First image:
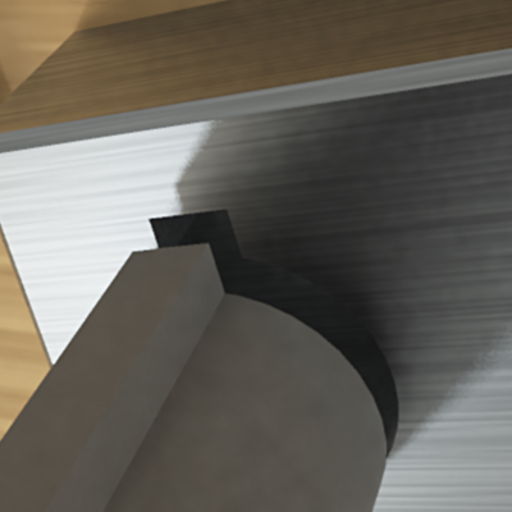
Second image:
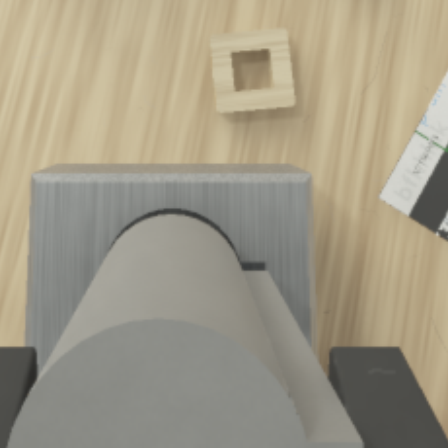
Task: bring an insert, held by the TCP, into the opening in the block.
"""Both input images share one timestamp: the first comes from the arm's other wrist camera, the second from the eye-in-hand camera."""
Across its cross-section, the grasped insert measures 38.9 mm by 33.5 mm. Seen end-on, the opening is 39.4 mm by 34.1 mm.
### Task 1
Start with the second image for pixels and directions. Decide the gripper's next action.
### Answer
It's lined up and straight, so push it straight in.
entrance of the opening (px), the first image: (243, 387)
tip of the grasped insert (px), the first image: (228, 423)
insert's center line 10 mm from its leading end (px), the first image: (201, 480)
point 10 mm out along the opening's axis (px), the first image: (218, 439)
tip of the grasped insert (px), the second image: (171, 290)
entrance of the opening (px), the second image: (172, 282)
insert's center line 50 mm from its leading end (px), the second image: (166, 365)
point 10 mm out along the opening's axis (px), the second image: (171, 292)
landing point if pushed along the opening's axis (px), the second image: (171, 283)
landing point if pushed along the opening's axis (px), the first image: (245, 387)
